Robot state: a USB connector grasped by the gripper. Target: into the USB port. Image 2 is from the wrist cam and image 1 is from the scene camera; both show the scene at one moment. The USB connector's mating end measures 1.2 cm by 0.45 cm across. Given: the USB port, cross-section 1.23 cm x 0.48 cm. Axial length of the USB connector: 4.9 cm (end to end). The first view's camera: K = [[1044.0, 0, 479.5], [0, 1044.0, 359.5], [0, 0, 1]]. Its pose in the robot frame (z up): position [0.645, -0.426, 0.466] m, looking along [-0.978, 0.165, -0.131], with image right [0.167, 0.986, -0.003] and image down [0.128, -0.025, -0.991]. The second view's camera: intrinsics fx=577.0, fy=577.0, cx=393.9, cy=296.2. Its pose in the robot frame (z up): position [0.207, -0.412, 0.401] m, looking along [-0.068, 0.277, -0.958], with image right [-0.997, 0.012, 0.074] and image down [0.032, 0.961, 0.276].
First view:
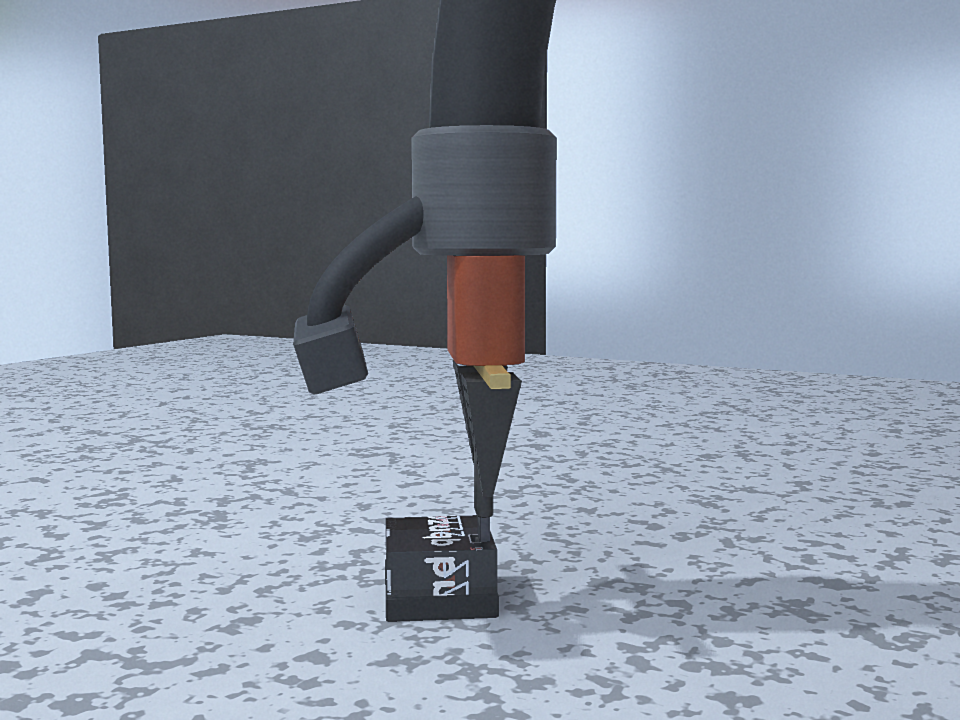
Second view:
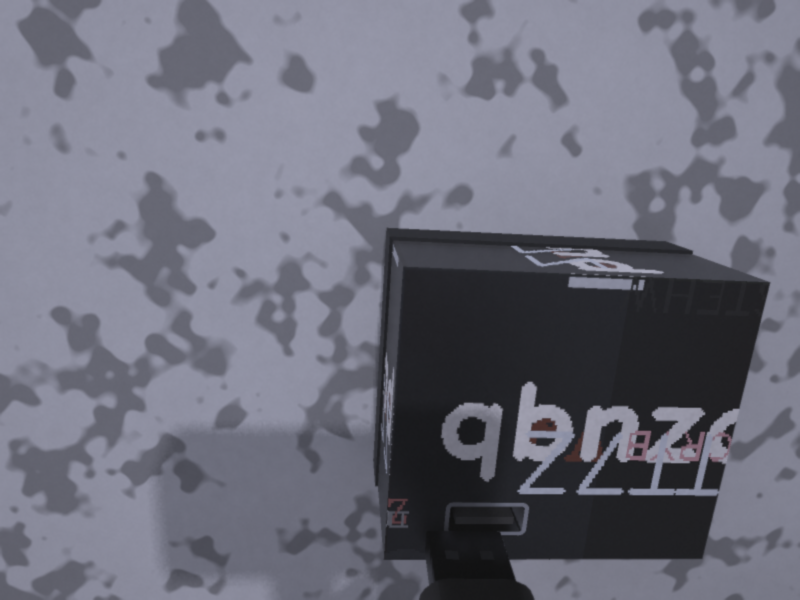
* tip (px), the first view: (483, 537)
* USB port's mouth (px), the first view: (475, 538)
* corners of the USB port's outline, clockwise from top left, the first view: (469, 534), (479, 534), (482, 542), (471, 542)
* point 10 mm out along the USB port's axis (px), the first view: (475, 517)
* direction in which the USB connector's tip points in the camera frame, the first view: [0.00, 0.99, 0.17]
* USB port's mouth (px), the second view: (486, 519)
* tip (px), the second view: (462, 542)
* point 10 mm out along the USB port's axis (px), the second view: (502, 563)
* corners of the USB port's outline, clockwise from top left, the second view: (450, 506), (525, 506), (521, 531), (447, 531)
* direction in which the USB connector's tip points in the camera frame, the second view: [-0.04, -0.27, 0.96]
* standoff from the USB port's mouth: 1.4 mm
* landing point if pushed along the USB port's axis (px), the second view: (460, 536)
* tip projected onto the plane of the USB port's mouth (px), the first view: (483, 540)
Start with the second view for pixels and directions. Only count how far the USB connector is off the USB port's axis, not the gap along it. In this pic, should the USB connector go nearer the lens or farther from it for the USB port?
Nearer
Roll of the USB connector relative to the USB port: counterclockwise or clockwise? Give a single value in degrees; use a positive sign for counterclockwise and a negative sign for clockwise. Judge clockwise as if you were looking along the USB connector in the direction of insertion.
1
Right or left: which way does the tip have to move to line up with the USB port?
right
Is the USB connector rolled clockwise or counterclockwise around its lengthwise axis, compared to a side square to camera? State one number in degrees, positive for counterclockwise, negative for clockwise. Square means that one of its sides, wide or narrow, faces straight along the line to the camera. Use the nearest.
-15
